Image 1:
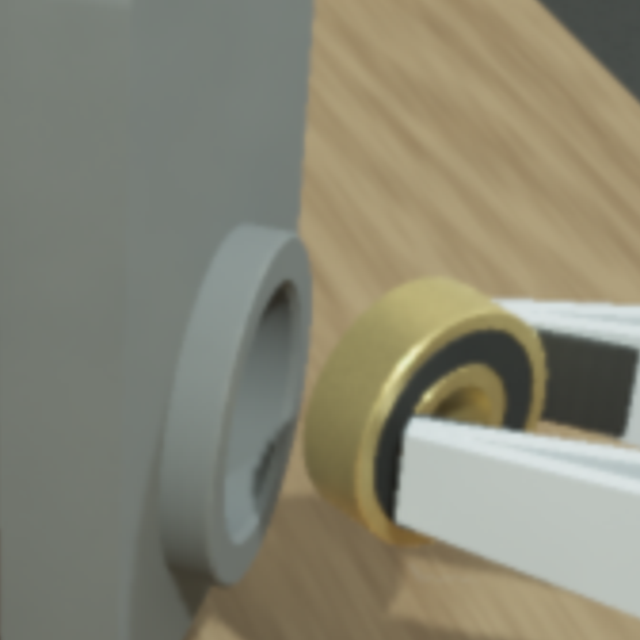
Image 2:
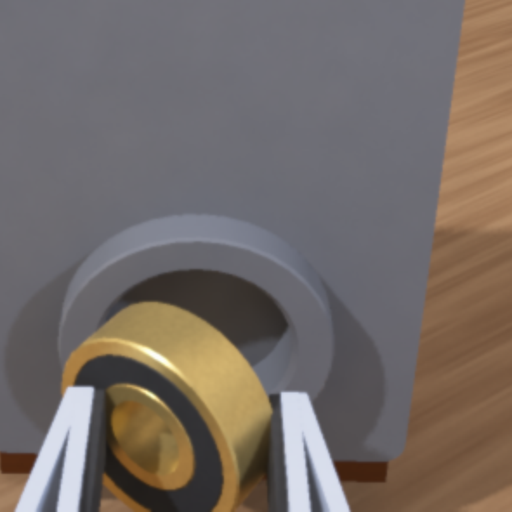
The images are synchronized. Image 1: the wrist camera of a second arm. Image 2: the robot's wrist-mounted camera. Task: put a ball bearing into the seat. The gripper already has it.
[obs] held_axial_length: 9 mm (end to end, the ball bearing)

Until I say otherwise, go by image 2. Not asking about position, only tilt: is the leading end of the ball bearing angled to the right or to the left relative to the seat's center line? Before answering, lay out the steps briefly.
Leading end at (185, 397)
10 mm back along its center line: (137, 445)
If it were straight, that would be at (183, 458)
The difference has a component of 46.3 px to the left
At about 8.28 px/mm, that's 46.3 / 8.28 = 5.6 mm
Its tail end leans asin(5.6 / 10) = 34° that way, so its leading end points to the right
So: Right
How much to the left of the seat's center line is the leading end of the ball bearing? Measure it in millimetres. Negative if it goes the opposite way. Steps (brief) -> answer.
Leading end at (185, 397), seat at (196, 351)
Gap along the axis ≈ 15.1 mm
Pushed straight in, it lands at (187, 316)
Its miss has a component of 9.1 px to the left
Scale that way ≈ 7.09 px/mm
Offset = 9.1 / 7.09 = 1.3 mm
So: +1.3
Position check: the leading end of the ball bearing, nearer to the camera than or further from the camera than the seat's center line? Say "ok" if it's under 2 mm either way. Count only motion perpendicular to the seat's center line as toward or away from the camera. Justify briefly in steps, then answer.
Image 2: leading end at (185, 397), seat at (196, 351)
Image 1: leading end at (399, 396), seat at (264, 412)
Let g be the gap along the axis, d the offset away from image 2's camera, and s the offset to the right in image 2
s ≈ -1.3 mm
In image 2 it looks 5.5 mm out along the axis: 0.67 g + 0.74 d = 5.5
In image 1 it looks 13.8 mm out along the axis: 0.98 g + 0.12 d + 0.18 s = 13.8
Solving: g = 15.1 mm, d = -6.2 mm
So: Nearer
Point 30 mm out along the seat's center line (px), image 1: (531, 467)
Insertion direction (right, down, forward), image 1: [-0.96, -0.21, 0.18]
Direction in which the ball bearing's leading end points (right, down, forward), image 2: [0.56, -0.32, 0.76]
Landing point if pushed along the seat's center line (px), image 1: (264, 369)
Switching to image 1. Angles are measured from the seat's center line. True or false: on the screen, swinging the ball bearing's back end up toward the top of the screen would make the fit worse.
False
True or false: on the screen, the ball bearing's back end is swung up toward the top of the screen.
False
